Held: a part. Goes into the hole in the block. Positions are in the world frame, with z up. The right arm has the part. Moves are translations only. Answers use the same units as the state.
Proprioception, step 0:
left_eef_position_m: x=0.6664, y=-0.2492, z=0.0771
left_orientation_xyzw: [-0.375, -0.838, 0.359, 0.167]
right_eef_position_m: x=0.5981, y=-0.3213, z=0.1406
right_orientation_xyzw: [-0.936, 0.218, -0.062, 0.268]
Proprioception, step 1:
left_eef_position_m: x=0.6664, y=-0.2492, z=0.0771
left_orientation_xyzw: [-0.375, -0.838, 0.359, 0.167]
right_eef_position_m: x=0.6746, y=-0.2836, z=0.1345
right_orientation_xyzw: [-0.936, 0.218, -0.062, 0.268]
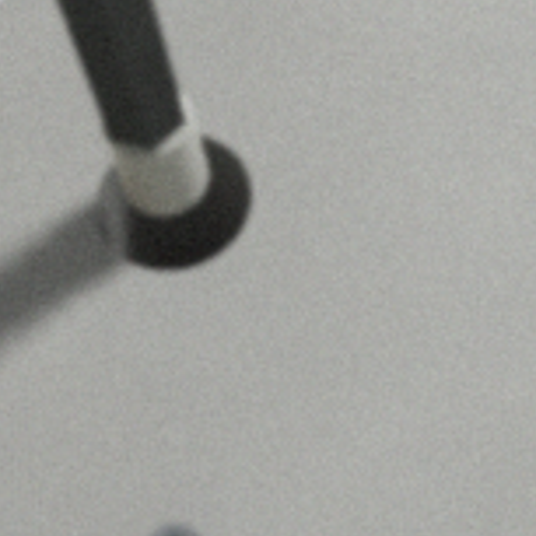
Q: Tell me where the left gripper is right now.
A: x=0.6664, y=-0.2492, z=0.0771
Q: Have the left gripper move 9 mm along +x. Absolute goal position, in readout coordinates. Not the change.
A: x=0.6754, y=-0.2492, z=0.0771
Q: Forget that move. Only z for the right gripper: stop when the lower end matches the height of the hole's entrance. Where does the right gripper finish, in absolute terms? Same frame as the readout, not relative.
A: x=0.6746, y=-0.2836, z=0.1330
